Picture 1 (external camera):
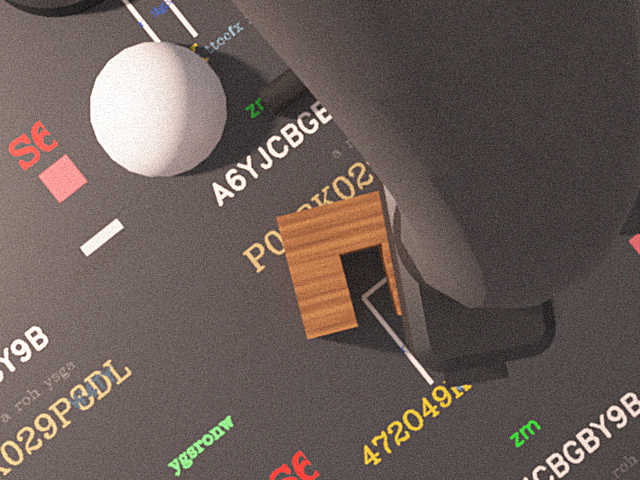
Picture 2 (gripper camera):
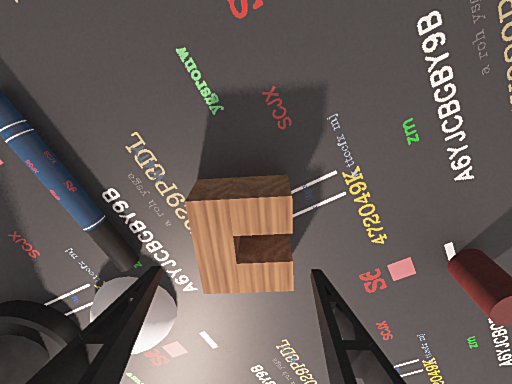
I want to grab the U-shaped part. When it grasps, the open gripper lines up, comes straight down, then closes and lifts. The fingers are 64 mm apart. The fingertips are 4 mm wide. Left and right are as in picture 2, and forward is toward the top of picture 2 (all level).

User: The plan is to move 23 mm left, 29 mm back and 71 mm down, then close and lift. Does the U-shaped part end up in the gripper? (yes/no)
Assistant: yes

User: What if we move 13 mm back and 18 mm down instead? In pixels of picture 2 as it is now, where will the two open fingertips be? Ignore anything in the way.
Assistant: [177, 264] and [302, 267]
